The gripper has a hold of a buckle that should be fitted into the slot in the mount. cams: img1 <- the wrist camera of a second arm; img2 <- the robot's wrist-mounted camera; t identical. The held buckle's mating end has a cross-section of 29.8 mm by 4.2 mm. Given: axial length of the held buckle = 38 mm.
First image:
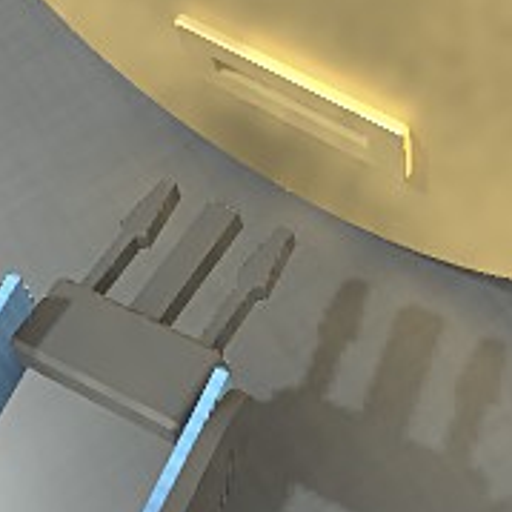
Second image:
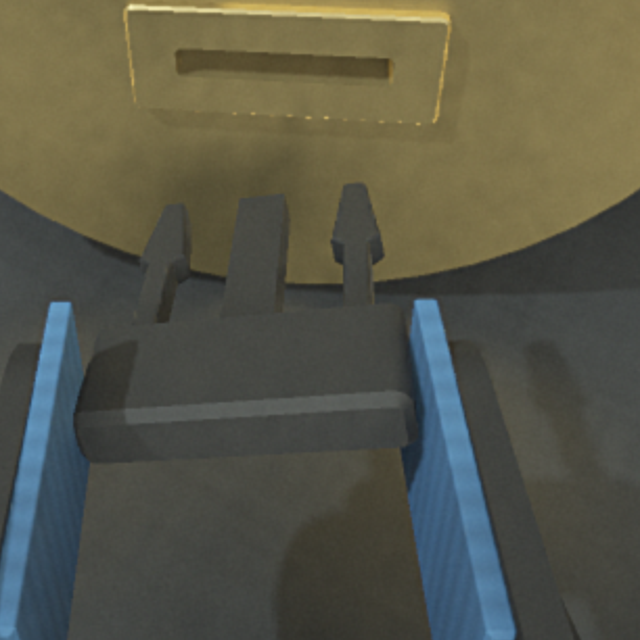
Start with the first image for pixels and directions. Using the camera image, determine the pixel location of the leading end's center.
(228, 211)
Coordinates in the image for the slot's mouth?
(288, 101)
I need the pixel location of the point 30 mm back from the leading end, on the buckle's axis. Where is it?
(123, 352)
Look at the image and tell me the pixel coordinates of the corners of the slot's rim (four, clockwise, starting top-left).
(211, 56), (367, 135), (368, 148), (215, 70)
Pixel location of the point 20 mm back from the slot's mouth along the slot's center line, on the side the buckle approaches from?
(225, 197)
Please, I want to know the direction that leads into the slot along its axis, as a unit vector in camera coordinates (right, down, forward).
[0.52, -0.75, 0.40]
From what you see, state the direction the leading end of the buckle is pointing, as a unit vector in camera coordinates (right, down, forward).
[0.52, -0.64, 0.56]
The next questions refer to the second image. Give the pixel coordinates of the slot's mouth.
(282, 67)
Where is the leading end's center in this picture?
(265, 206)
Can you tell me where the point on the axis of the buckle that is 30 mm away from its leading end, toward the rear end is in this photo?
(245, 374)
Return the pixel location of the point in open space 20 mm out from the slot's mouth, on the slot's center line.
(271, 166)
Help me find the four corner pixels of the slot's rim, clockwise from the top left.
(174, 48), (394, 58), (391, 87), (176, 76)
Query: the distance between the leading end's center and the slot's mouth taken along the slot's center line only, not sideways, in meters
0.0196 m
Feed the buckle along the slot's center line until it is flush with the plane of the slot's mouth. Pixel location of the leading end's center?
(276, 109)
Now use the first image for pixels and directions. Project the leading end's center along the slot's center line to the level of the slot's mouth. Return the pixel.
(288, 119)
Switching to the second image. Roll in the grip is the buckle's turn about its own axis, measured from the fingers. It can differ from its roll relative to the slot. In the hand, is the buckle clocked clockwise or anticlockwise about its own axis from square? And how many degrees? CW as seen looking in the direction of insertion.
Anticlockwise, 11°
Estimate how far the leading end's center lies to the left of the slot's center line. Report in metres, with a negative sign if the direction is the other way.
0.0003
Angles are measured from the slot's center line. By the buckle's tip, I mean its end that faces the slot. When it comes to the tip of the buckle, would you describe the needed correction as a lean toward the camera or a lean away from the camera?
Toward
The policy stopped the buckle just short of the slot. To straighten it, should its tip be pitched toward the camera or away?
Its tip should be pitched toward the camera.
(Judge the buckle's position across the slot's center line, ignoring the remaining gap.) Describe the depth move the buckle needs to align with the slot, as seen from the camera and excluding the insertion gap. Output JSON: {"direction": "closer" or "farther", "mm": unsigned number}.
{"direction": "closer", "mm": 7.9}
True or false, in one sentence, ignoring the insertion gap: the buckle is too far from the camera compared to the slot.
True, it is too far from the camera.
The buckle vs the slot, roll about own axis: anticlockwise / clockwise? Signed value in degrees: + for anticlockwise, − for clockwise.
12
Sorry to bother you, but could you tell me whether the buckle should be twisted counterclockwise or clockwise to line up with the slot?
Clockwise
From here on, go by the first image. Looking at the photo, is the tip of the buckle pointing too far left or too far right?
It's pointing too far right.
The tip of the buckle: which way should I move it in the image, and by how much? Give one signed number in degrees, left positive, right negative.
3°
